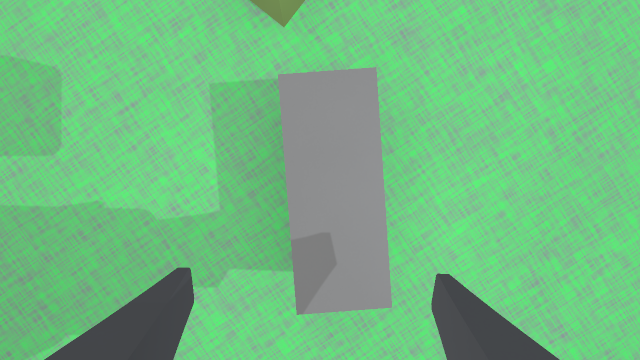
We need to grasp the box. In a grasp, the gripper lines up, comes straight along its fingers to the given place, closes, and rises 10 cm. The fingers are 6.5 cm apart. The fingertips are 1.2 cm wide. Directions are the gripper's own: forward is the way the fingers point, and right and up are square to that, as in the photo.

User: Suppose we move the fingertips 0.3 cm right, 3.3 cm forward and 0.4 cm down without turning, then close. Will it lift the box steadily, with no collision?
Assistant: No
